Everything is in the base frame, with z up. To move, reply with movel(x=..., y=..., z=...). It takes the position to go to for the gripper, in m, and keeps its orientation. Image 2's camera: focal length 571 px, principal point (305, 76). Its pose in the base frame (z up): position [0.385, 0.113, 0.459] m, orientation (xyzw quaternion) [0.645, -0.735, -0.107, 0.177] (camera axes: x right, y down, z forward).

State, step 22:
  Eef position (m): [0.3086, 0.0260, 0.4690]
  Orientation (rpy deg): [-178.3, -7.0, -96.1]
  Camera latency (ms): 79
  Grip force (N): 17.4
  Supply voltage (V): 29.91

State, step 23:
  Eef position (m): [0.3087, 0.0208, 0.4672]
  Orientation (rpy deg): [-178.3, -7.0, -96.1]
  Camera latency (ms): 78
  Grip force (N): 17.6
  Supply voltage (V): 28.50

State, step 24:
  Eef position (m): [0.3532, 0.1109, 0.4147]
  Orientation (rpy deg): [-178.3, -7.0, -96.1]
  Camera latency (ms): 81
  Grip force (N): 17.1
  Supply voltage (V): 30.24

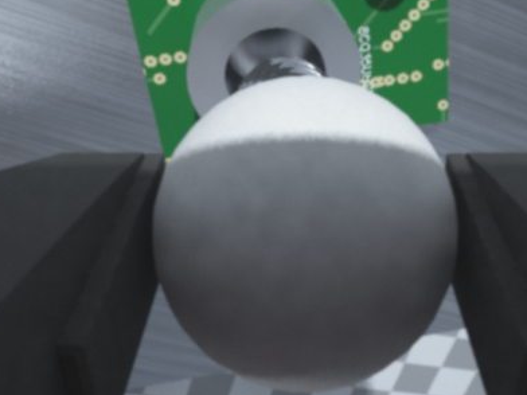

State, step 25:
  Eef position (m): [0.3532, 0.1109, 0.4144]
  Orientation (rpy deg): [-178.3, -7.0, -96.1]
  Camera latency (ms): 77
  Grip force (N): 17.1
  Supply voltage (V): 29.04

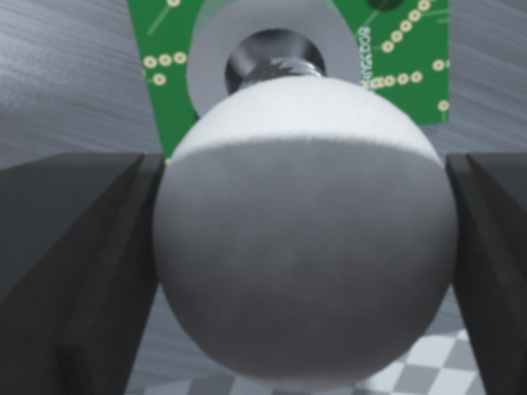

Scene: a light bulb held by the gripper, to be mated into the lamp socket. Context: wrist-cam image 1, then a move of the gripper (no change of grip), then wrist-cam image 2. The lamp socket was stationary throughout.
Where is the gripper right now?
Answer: [0.3532, 0.1109, 0.4144]
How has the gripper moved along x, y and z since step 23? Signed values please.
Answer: [0.0445, 0.0901, -0.0528]
